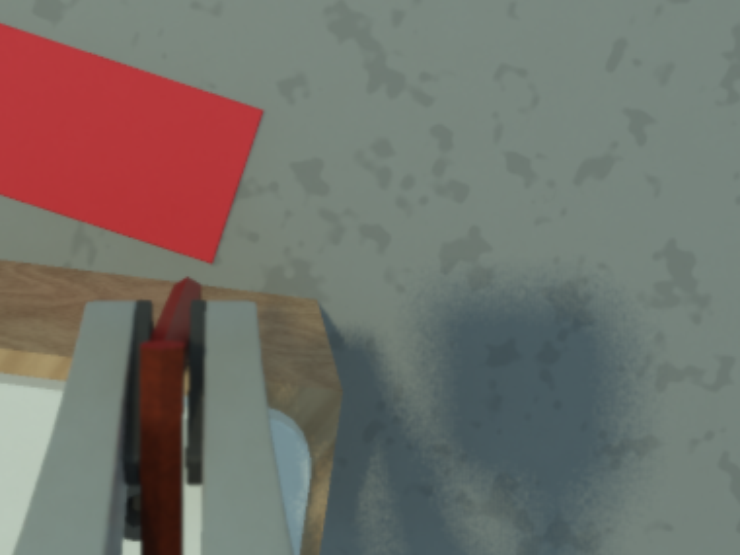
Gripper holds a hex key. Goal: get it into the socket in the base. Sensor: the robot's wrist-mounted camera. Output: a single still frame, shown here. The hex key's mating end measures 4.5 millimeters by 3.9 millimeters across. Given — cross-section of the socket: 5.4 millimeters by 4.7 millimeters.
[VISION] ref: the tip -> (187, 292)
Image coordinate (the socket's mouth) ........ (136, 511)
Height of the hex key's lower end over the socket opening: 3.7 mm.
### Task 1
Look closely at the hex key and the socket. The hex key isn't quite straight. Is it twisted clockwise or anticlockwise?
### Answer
anticlockwise
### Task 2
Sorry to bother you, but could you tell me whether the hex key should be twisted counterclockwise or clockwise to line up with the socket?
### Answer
Clockwise
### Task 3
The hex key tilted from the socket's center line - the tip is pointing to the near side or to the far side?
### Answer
far side
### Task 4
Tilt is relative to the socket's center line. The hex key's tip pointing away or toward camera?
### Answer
away
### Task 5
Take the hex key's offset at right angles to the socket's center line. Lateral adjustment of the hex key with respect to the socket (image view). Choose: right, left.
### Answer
Left
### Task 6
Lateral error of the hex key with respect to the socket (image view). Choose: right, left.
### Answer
Right
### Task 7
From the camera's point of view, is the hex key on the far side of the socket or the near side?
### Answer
The near side
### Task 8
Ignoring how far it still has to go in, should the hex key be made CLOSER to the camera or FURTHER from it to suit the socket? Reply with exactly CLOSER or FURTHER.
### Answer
FURTHER
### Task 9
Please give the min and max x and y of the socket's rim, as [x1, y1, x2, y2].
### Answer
[119, 495, 152, 527]
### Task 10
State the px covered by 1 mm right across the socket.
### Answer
6.7
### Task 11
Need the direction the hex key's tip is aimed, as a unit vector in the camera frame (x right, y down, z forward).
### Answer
[0.01, 0.03, 1.00]
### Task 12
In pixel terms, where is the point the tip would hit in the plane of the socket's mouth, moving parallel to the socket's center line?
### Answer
(189, 285)
